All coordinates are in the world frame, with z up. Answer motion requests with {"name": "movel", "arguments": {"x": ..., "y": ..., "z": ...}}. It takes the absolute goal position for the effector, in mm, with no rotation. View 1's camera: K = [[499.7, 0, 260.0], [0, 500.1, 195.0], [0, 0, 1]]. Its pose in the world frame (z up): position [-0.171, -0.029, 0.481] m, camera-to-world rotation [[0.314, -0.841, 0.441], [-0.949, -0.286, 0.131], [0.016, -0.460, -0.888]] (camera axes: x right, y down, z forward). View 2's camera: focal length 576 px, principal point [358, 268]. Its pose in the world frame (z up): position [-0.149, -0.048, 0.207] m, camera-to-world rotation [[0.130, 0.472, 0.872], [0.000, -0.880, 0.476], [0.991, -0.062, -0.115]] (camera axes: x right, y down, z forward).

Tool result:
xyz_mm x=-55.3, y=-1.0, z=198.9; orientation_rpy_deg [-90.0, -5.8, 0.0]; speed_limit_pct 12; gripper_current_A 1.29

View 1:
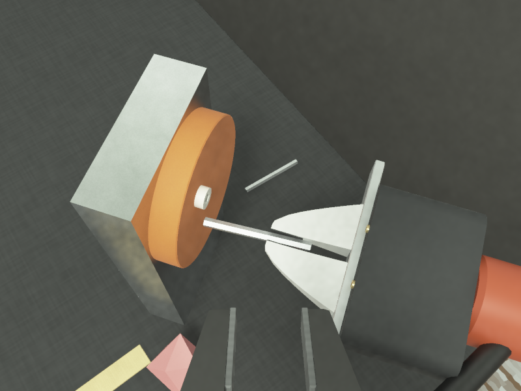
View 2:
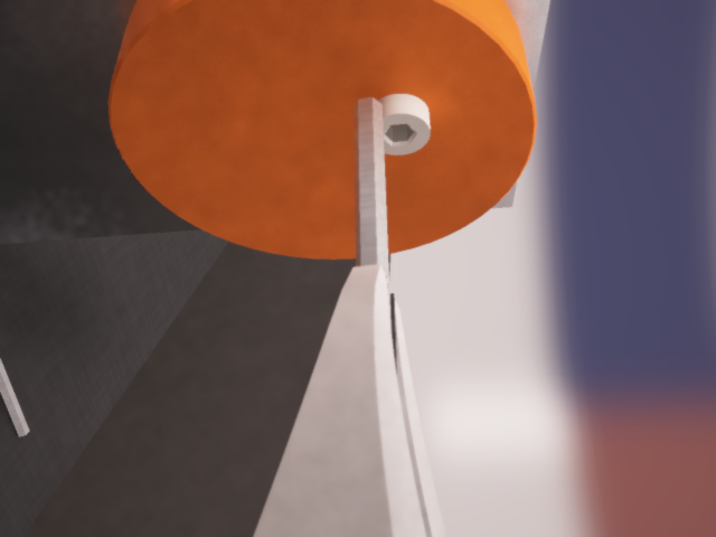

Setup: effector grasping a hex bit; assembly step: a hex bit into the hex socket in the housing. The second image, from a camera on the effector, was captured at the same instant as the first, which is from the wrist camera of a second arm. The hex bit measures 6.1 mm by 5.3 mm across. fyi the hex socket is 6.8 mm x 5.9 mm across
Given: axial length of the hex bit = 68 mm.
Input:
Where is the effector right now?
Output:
x=-55.3, y=-1.0, z=198.9
